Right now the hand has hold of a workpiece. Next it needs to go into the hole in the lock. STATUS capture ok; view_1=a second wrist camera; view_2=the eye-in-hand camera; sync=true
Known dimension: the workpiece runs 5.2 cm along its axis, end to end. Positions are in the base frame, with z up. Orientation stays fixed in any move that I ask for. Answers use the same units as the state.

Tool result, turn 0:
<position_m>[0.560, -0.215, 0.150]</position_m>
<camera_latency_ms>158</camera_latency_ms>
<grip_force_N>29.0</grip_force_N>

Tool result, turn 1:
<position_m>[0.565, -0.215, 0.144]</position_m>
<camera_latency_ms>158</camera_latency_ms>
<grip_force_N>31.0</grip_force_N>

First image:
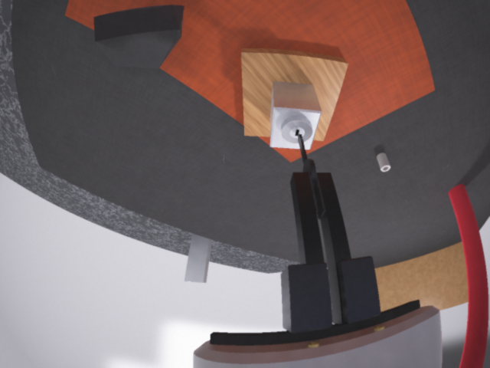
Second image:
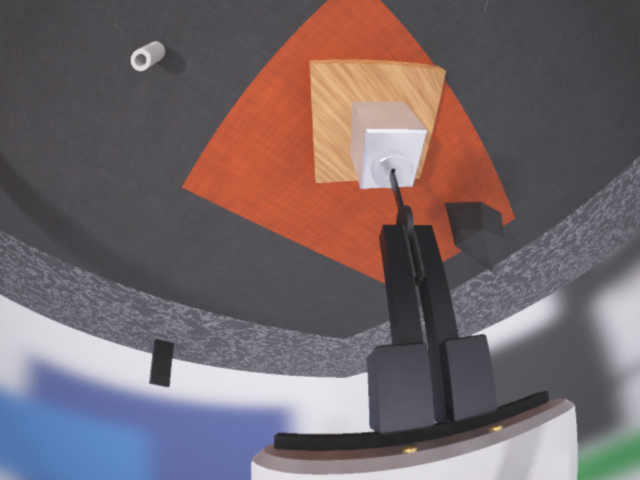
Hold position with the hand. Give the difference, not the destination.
[0.000, 0.000, 0.000]

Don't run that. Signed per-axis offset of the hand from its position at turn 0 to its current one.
[0.005, 0.000, -0.006]
